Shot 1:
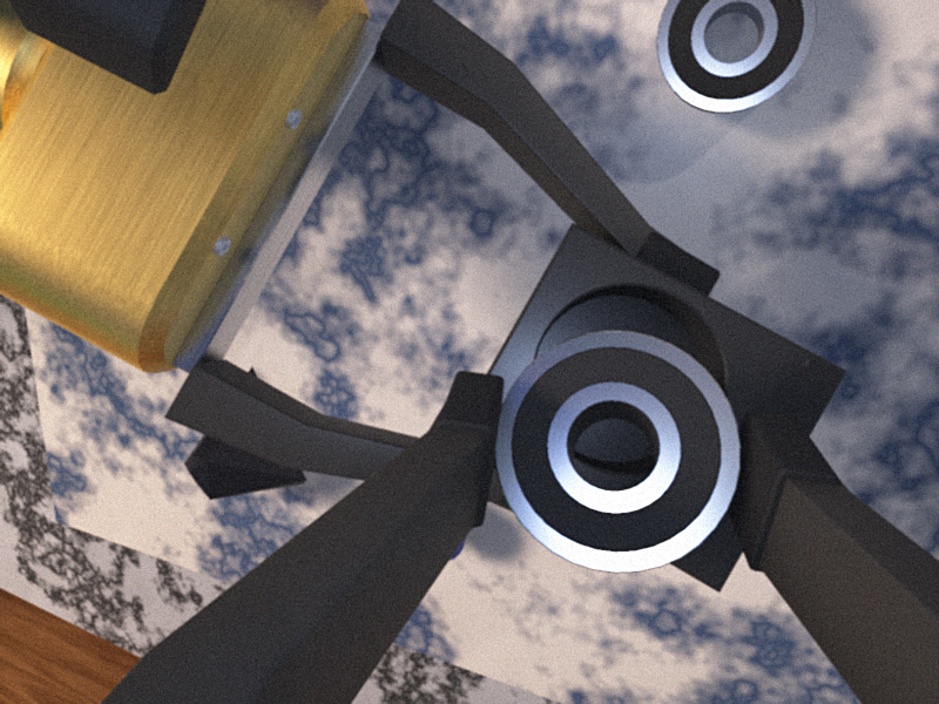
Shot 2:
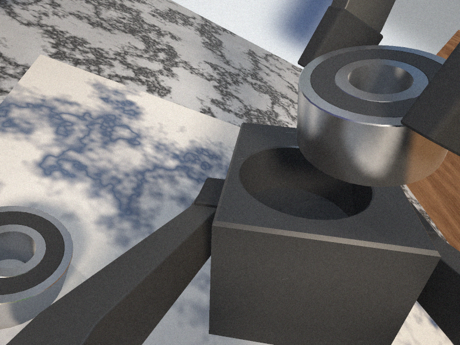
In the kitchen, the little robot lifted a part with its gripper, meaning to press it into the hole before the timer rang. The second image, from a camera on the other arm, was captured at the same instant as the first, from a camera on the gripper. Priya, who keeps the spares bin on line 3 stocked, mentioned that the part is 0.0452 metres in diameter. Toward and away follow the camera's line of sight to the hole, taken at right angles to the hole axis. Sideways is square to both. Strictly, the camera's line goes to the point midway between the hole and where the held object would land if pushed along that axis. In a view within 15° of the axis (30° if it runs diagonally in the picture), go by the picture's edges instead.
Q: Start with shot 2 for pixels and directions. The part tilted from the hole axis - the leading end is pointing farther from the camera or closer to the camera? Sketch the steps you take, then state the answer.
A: If it were straight, the part would be seen about 68° from end-on
It's seen about 53° from end-on
Its back end leans 68 - 53 = 15° closer to the camera, so its leading end points farther from the camera
=> farther
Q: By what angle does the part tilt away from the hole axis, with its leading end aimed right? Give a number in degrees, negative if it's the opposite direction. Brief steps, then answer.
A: Leading end at (366, 136)
20 mm back along its center line: (379, 81)
If it were straight, that would be at (385, 75)
The difference has a component of 5.6 px left
At about 3.71 px/mm, that's 5.6 / 3.71 = 1.5 mm
Its back end leans asin(1.5 / 20) = 4° that way, so its leading end points right
=> 4
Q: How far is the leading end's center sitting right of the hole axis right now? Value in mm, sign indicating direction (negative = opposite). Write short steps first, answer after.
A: Leading end at (366, 136), hole at (304, 176)
Gap along the axis ≈ 15.8 mm
Pushed straight in, it lands at (354, 177)
Its miss has a component of 48.4 px right
Scale that way ≈ 2.96 px/mm
Offset = 48.4 / 2.96 = 16.4 mm
=> 16.4
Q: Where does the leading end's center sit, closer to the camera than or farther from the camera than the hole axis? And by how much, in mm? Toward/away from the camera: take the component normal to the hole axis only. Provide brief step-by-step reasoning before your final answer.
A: Leading end at (366, 136), hole at (304, 176)
Gap along the axis ≈ 15.8 mm
Pushed straight in, it lands at (354, 177)
Its miss has a component of 10.6 px farther from the camera
Scale that way ≈ 1.41 px/mm
Offset = 10.6 / 1.41 = 7.5 mm
=> farther, 7.5 mm
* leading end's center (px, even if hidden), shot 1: (613, 457)
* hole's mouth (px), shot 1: (628, 378)
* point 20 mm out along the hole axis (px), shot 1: (643, 379)
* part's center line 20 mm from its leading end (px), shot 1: (612, 446)
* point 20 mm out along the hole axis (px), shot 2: (315, 123)
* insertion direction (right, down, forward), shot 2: [-0.05, 0.85, 0.52]
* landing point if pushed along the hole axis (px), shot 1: (604, 449)
